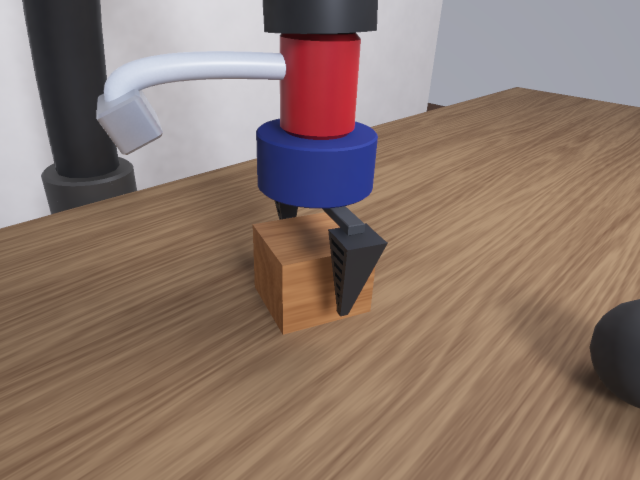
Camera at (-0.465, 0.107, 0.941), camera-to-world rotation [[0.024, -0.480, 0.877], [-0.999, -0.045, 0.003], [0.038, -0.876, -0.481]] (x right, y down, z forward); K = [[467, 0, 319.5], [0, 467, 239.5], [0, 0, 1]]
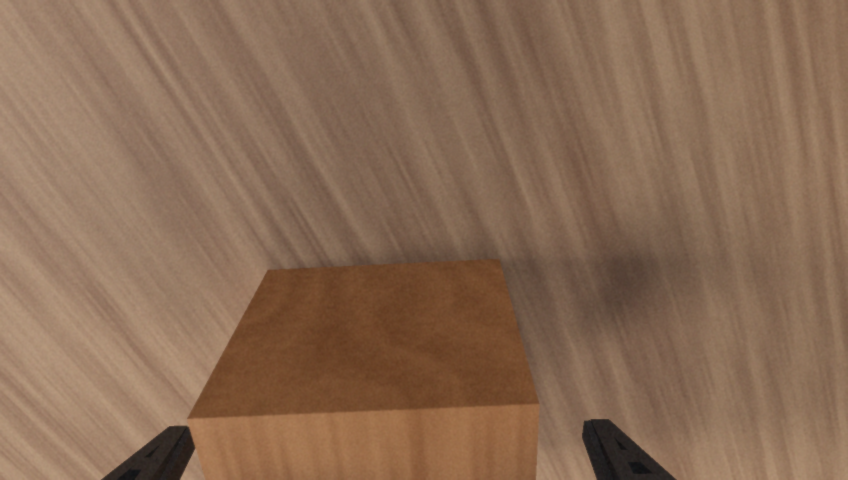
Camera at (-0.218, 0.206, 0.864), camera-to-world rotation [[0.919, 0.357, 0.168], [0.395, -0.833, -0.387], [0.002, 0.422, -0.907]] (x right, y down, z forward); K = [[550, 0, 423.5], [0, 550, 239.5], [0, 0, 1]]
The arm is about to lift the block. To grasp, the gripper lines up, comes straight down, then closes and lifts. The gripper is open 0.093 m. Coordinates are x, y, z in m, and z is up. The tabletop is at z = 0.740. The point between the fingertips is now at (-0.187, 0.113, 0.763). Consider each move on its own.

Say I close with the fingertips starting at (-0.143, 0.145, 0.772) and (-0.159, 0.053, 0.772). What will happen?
It slips out as the fingers close.

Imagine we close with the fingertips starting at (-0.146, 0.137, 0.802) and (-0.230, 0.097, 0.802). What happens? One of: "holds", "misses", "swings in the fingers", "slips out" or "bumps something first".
misses

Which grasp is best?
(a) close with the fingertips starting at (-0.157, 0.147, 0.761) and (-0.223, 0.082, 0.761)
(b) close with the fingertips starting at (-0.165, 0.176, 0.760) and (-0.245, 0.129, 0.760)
(a)

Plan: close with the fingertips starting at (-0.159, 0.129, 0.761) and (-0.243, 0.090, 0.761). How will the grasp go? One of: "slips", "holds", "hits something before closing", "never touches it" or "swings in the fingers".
holds

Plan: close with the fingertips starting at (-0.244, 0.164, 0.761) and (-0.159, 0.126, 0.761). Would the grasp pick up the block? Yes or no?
No

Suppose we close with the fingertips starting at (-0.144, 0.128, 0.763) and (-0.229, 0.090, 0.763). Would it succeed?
Yes.

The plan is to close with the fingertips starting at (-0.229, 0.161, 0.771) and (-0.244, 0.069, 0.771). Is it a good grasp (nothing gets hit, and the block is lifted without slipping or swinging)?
No

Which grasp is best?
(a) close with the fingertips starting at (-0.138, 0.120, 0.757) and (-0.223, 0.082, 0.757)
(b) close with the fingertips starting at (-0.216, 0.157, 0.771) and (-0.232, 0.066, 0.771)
(a)

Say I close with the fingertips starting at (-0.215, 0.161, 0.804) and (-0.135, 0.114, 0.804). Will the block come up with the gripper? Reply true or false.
false

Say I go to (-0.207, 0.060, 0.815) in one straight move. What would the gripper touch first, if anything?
The block

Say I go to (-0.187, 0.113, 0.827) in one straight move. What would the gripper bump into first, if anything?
Nothing

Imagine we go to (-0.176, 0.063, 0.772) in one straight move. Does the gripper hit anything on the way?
No.
